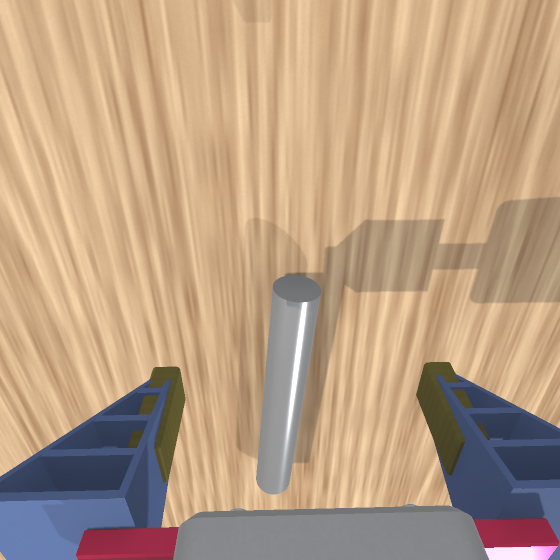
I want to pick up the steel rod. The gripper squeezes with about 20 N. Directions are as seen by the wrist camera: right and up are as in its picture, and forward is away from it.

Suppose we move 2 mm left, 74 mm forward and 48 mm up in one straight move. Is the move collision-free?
No

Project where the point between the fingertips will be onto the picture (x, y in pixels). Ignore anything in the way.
(290, 252)

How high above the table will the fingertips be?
-16 mm
